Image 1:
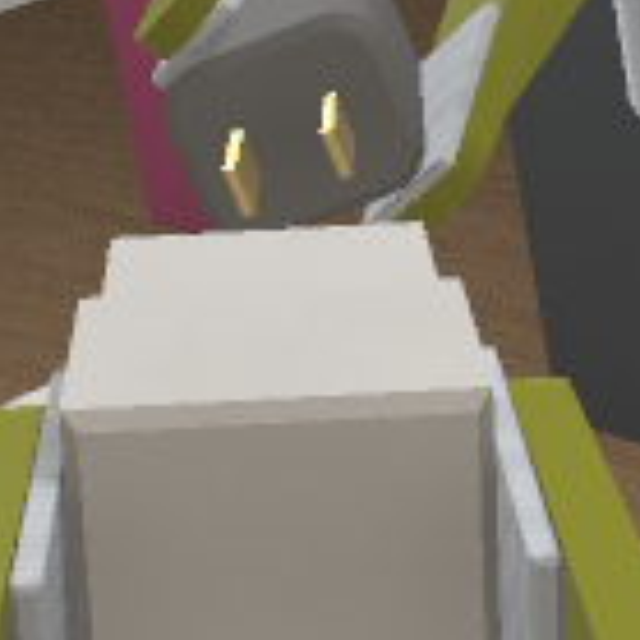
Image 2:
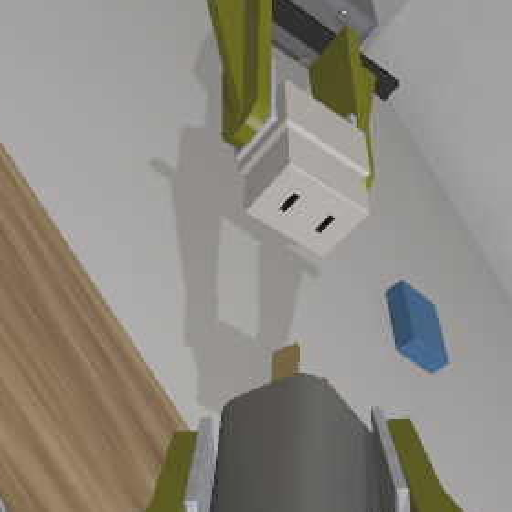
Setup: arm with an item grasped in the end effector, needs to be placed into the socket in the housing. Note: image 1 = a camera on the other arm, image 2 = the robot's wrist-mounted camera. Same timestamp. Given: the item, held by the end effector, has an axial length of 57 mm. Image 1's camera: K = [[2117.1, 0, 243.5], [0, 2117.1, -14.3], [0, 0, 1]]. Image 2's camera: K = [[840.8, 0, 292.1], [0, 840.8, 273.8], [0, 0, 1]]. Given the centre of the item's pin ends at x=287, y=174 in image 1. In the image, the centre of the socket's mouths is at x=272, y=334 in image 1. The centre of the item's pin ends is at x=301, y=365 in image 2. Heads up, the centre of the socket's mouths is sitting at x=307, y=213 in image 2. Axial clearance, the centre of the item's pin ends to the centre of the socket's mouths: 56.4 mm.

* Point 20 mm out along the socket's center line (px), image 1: x=268, y=260
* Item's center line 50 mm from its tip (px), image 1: x=302, y=67
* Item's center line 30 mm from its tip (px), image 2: x=298, y=472
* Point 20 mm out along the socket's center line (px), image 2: x=310, y=260
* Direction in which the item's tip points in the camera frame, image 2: [0.03, -0.64, 0.77]
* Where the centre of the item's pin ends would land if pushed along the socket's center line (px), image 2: x=293, y=214
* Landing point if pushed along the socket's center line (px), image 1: x=304, y=358

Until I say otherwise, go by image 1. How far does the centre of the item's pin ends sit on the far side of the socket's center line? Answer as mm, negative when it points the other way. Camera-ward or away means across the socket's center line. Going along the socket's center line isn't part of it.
3

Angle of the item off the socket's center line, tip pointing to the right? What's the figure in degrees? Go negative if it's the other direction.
-4

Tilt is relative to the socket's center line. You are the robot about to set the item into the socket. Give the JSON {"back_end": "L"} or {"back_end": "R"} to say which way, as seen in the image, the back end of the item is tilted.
{"back_end": "R"}

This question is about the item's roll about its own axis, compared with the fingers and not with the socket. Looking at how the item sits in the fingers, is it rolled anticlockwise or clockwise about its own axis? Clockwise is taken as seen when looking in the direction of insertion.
Anticlockwise

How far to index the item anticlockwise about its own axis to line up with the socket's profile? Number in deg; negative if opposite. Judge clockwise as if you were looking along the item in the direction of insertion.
20

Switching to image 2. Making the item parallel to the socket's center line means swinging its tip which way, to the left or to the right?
Left

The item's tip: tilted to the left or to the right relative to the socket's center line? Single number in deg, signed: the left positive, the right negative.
-3
